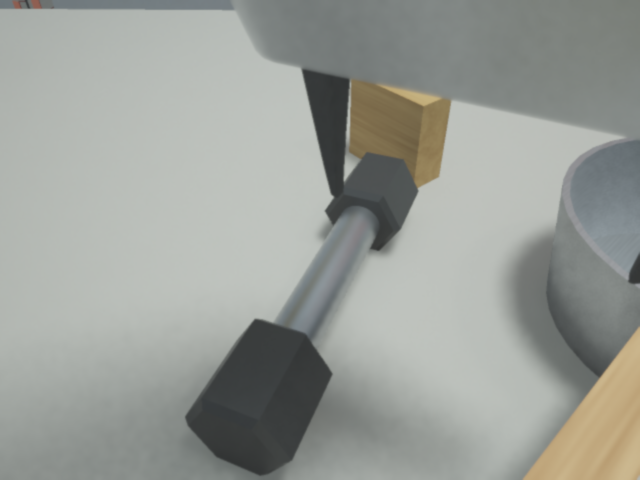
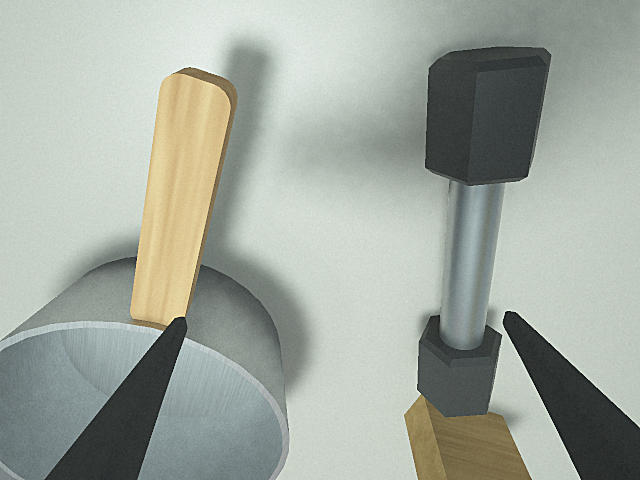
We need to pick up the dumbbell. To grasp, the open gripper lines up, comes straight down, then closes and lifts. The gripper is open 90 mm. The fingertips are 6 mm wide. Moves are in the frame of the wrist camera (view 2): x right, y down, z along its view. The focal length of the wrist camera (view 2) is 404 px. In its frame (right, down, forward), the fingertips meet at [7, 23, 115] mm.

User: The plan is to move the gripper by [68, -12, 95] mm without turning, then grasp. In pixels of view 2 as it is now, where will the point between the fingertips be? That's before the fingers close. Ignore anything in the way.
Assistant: [465, 260]

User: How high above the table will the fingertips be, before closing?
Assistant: 17 mm

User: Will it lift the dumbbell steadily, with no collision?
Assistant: Yes.

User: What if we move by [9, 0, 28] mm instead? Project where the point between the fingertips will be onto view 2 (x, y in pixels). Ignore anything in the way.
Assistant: [365, 304]

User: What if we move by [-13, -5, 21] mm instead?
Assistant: [302, 292]
